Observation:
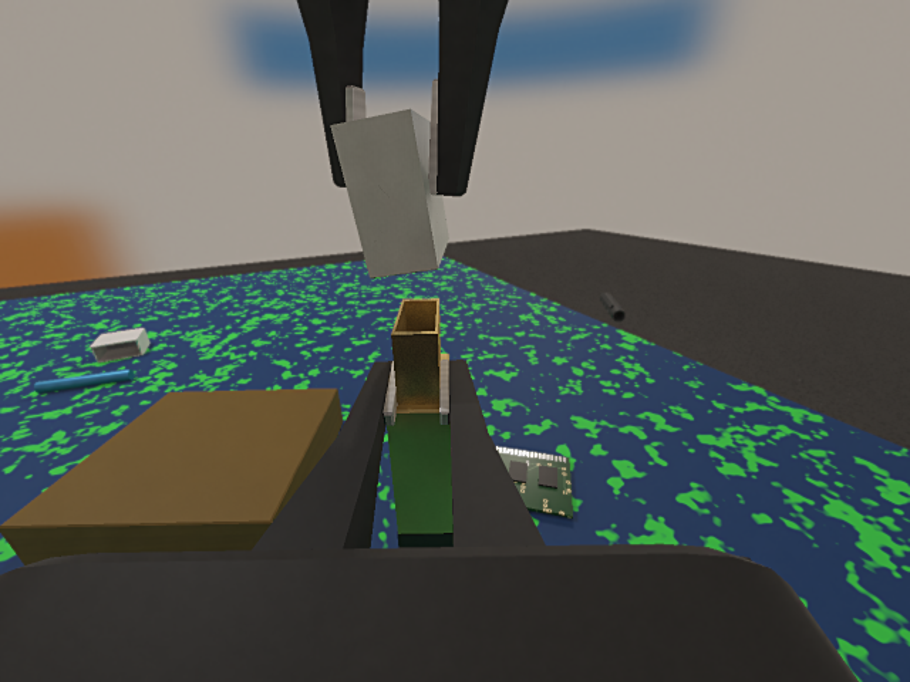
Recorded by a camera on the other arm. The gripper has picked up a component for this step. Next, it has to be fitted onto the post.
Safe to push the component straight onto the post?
Not yet. Swing the component's top 8 degrees to the right, pivoting on its bottom. Roll it 5 degrees anticlockwise, as seen from its top. Shift the component 2 mm nearer to the camera. Then slide it straight on.
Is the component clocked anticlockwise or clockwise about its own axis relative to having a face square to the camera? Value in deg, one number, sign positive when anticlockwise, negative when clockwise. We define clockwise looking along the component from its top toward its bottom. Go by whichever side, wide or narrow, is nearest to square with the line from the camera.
-12
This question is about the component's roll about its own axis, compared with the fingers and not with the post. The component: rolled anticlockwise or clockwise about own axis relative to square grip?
Anticlockwise
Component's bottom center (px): x=415, y=256
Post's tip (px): x=418, y=314
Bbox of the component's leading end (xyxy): [370, 239, 449, 279]
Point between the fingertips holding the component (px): x=395, y=191
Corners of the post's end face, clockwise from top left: x=402, y=299, x=439, y=298, x=437, y=333, x=391, y=334
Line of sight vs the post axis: 70 degrees
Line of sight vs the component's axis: 78 degrees
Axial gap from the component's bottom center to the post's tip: 15 mm
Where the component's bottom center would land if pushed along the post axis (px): x=418, y=311
